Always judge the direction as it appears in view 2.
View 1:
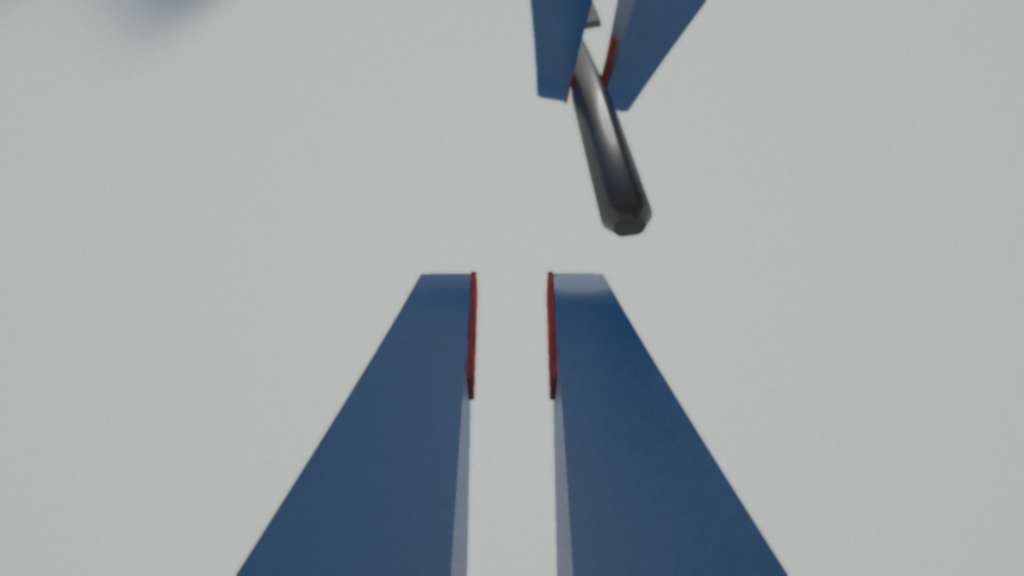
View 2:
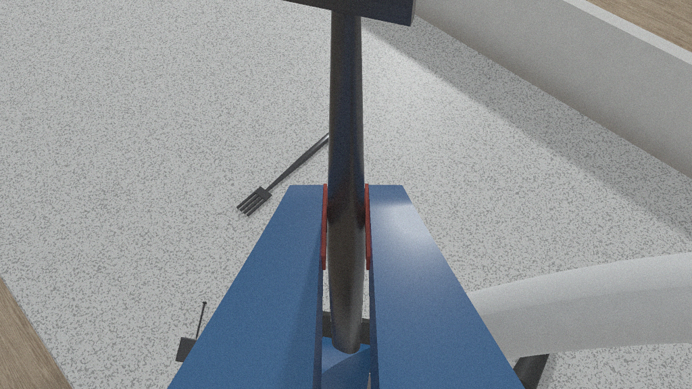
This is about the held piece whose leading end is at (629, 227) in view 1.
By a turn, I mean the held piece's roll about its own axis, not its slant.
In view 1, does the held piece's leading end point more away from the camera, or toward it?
toward

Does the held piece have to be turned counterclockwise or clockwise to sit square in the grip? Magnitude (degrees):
18.9° counterclockwise
